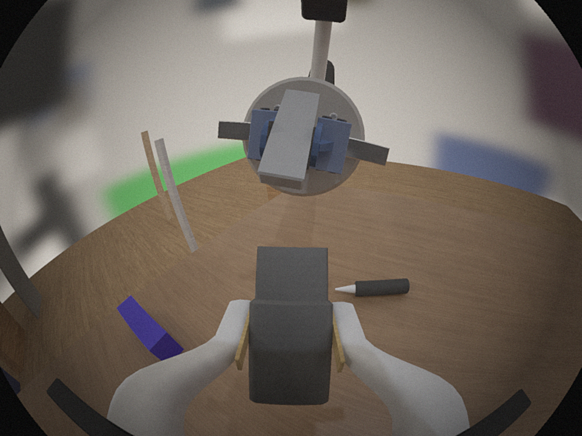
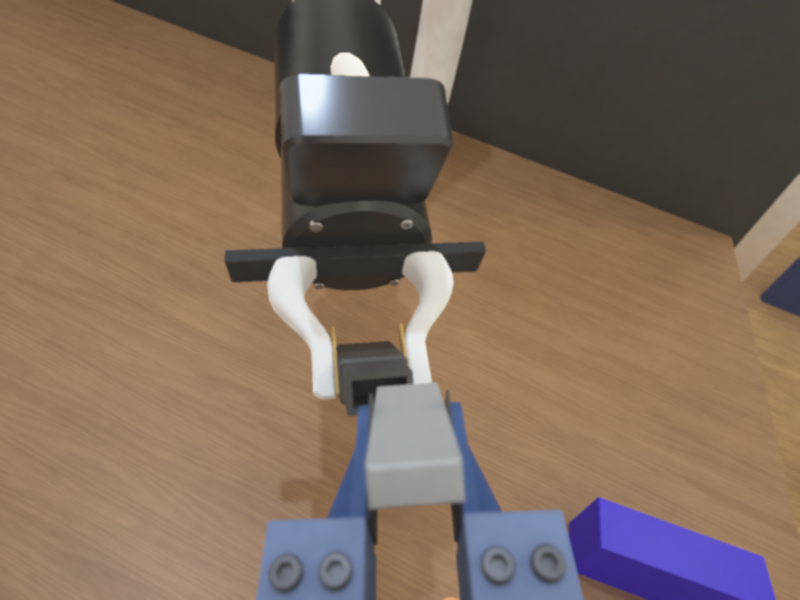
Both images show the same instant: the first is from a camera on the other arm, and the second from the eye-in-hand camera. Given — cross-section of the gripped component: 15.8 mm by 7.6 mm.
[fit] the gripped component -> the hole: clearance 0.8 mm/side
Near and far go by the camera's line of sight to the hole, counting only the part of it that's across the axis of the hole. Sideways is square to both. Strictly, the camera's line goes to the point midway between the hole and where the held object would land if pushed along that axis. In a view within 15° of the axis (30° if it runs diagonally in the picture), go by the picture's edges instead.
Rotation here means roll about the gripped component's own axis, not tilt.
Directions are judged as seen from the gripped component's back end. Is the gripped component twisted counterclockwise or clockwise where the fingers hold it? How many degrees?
counterclockwise, 2.0°

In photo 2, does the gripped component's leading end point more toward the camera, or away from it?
away
